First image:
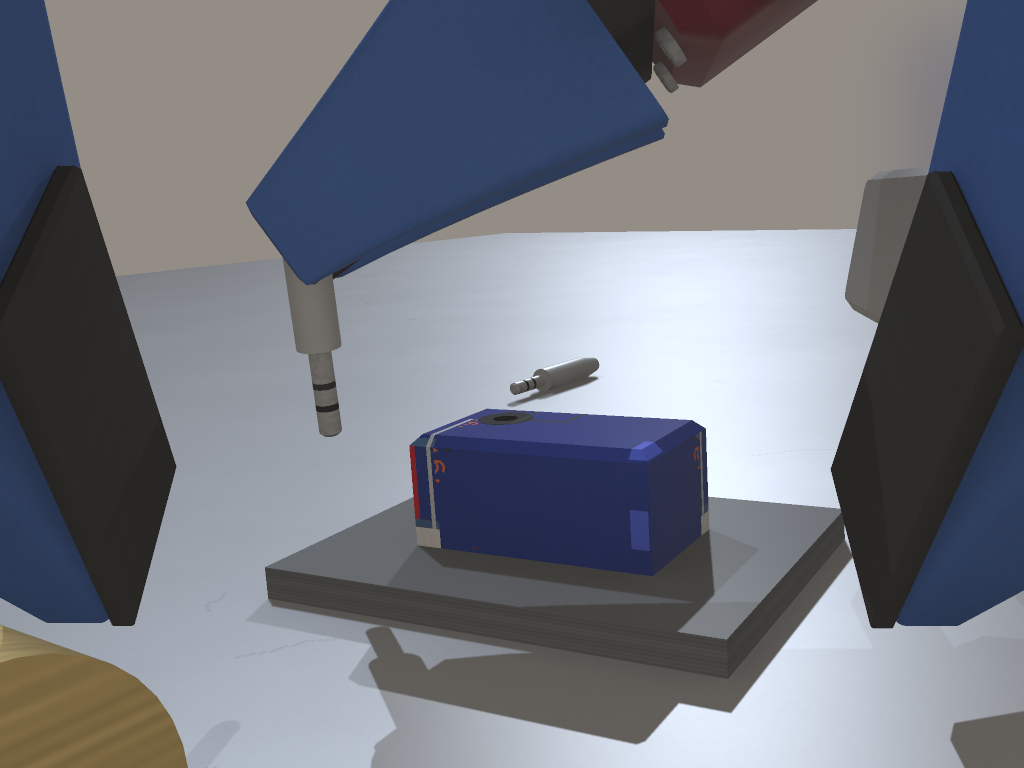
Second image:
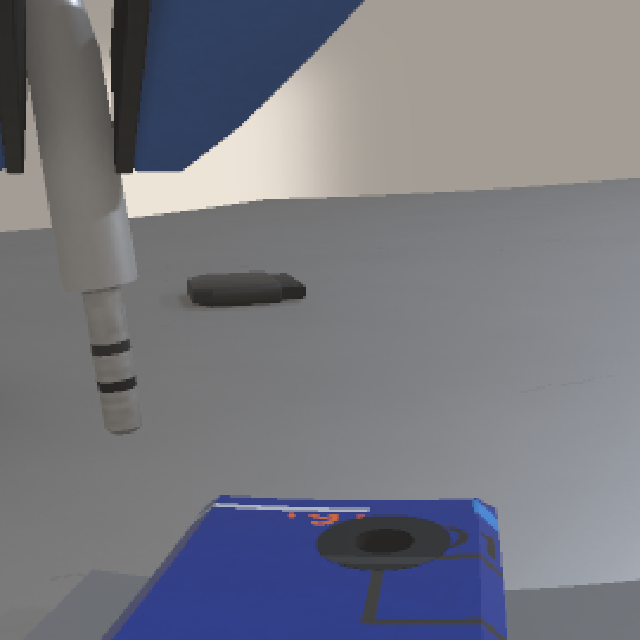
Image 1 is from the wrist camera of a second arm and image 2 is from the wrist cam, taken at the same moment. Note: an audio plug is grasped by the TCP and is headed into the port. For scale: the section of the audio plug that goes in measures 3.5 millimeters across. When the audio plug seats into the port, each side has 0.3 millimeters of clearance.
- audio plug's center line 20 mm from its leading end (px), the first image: (313, 308)
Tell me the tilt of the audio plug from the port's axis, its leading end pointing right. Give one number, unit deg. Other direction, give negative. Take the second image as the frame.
8
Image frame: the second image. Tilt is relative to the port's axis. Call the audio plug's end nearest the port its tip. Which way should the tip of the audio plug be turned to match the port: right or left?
Left
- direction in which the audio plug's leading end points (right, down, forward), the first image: [0.08, 0.95, 0.31]
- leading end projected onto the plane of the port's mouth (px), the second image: (125, 450)
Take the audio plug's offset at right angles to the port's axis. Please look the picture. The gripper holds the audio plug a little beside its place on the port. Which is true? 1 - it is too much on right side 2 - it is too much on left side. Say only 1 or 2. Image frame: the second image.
2
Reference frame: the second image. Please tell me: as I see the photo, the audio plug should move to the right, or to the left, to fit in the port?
To the right
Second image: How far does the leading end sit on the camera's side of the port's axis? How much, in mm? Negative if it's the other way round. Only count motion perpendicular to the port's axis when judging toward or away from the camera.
-22.0
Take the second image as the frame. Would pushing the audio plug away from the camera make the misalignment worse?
Yes
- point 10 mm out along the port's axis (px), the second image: (388, 404)
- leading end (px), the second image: (125, 430)
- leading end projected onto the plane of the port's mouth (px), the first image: (332, 446)
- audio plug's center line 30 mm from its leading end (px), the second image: (71, 107)
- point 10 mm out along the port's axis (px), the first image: (501, 359)
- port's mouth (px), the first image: (505, 418)
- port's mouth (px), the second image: (383, 541)
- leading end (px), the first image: (331, 434)
